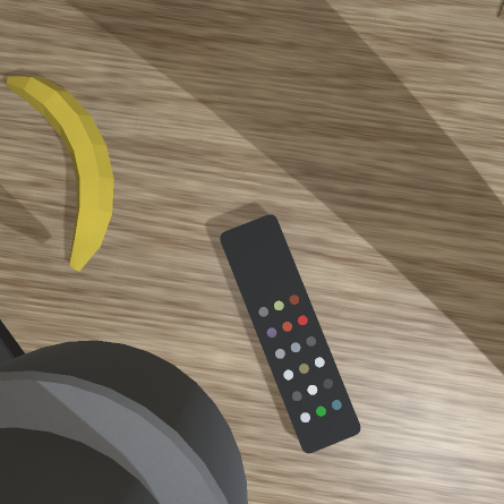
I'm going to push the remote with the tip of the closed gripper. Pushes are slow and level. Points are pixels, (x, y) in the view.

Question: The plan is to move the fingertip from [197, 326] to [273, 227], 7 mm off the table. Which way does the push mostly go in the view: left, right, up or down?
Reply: up

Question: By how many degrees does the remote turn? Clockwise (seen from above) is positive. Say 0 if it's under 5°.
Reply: 24
